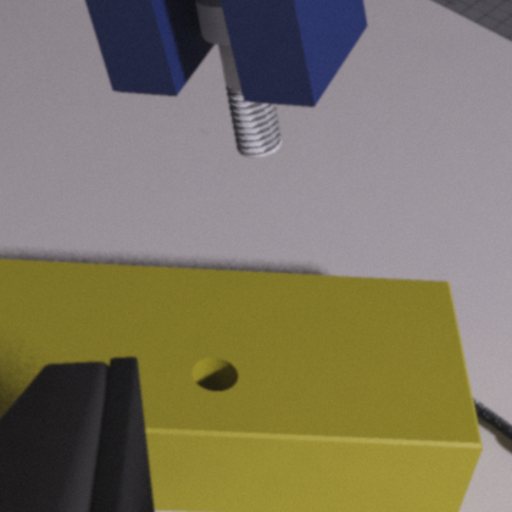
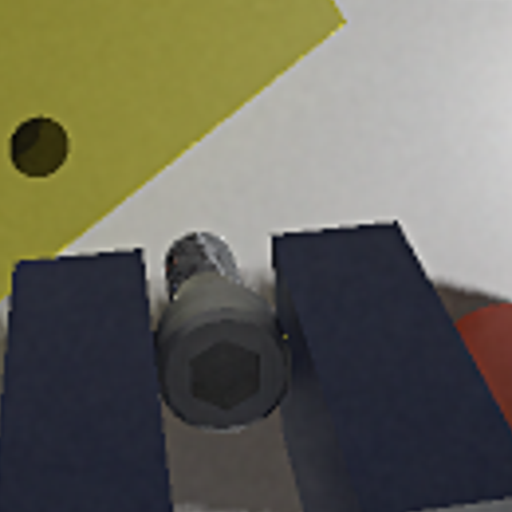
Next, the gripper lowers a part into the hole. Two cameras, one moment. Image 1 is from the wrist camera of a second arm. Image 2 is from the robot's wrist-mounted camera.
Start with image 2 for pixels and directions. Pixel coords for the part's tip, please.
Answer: (199, 264)
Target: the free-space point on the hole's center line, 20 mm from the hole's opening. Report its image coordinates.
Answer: (78, 177)
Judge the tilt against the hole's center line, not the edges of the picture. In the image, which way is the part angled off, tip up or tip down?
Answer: Tip up
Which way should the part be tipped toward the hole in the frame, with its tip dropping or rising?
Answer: dropping
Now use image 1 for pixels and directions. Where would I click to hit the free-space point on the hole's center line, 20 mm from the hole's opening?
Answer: (226, 303)
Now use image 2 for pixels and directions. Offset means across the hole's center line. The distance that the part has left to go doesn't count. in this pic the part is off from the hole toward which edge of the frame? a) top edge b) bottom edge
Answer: b
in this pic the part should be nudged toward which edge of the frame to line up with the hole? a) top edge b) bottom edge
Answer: a
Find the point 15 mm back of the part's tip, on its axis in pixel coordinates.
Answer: (211, 314)
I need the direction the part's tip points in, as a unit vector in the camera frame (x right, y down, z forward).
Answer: [-0.05, -0.28, 0.96]
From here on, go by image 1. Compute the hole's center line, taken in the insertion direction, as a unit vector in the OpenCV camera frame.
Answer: [-0.06, 0.65, 0.76]
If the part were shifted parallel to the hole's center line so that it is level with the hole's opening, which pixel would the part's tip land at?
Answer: (219, 380)
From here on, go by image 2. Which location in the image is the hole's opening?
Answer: (39, 147)
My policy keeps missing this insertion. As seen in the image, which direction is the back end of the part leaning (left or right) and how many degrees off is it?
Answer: Left, 18 degrees
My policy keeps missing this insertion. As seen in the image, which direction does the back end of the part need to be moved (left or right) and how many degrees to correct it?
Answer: Right, 18 degrees
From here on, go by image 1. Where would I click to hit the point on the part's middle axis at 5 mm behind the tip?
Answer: (255, 121)
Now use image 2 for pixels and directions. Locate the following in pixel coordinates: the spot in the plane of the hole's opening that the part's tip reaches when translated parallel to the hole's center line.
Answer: (49, 152)
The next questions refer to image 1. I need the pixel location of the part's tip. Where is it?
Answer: (259, 146)
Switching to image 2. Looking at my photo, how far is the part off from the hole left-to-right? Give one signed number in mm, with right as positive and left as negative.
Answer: +1.6 mm
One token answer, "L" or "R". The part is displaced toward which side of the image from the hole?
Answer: R
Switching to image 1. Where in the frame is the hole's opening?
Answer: (215, 374)
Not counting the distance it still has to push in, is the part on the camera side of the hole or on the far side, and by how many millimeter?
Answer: On the camera side, 1.4 mm.
